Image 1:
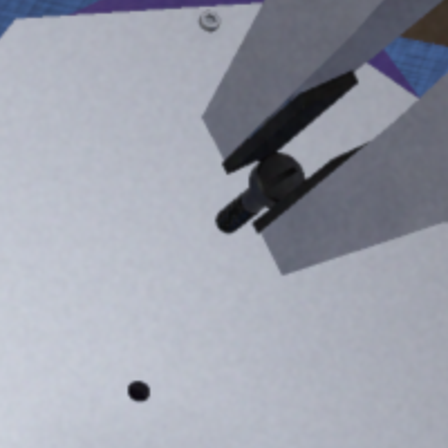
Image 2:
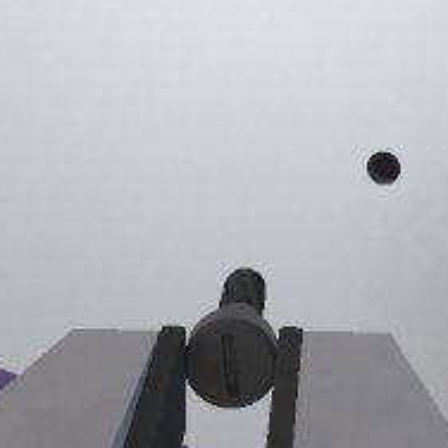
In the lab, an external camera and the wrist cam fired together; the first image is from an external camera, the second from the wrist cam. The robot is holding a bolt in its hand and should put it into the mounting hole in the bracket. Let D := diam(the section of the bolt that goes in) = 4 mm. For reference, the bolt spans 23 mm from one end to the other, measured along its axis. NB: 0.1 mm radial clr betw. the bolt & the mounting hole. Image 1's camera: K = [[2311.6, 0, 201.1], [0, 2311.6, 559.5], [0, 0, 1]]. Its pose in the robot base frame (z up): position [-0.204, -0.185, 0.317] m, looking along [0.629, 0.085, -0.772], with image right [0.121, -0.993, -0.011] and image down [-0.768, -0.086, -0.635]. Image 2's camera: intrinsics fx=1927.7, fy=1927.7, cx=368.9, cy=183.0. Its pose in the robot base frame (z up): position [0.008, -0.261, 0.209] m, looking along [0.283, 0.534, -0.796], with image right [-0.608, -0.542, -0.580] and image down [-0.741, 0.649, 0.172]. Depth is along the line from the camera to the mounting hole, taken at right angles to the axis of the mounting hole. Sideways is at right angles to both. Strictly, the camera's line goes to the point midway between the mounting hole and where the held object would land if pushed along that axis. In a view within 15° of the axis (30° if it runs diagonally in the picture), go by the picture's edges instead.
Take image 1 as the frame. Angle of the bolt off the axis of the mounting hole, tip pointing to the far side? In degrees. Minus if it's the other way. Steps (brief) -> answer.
Tip at [227, 222]
20 mm back along its center line: [273, 183]
If it were straight, that would be at [262, 158]
The difference has a component of 14.9 px to the near side
At about 5.89 px/mm, that's 14.9 / 5.89 = 2.5 mm
Its back end leans asin(2.5 / 20) = 7° that way, so its tip points to the far side
Answer: +7

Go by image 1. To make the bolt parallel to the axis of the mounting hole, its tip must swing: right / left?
Right
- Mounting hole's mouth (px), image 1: [138, 391]
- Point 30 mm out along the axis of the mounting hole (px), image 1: [178, 319]
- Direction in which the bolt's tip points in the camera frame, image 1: [-0.33, 0.14, 0.93]
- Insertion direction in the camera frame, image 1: [-0.24, 0.33, 0.91]
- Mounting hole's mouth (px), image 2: [383, 168]
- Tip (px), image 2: [245, 287]
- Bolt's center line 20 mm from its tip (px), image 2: [232, 353]
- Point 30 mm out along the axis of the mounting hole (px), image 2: [332, 217]
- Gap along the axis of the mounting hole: 63.0 mm
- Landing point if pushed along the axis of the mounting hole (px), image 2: [374, 166]
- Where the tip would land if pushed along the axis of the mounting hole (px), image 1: [136, 385]

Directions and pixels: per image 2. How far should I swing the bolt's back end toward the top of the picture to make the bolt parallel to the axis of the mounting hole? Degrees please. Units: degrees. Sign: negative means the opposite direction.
+1
